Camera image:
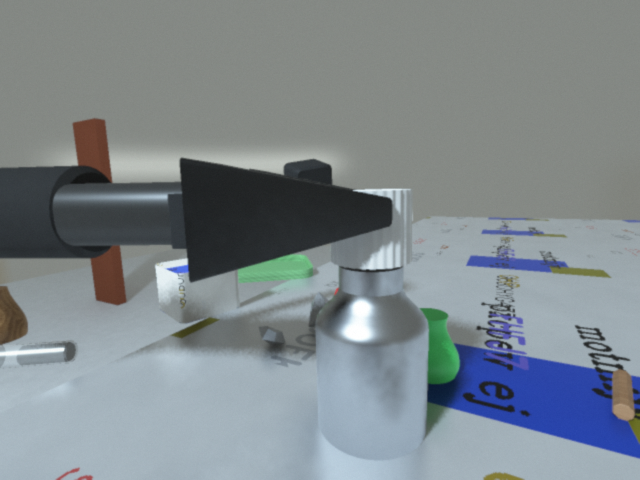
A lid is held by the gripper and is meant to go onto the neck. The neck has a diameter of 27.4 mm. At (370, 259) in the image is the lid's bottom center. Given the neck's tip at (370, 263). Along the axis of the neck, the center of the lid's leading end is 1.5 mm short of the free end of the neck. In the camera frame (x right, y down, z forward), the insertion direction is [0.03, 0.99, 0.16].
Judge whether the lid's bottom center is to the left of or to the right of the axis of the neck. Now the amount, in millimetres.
0.0 mm
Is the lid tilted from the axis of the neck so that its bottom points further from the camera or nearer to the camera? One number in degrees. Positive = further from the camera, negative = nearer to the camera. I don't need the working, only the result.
0
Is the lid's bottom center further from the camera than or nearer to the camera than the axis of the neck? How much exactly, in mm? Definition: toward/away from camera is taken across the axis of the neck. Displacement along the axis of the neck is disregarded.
nearer, 0.3 mm
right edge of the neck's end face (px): (402, 263)
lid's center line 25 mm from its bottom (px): (370, 200)
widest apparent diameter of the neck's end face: 62 px
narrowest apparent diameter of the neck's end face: 14 px
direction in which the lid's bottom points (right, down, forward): [0.03, 0.99, 0.16]
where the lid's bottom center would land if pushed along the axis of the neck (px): (370, 263)
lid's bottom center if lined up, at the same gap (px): (370, 259)
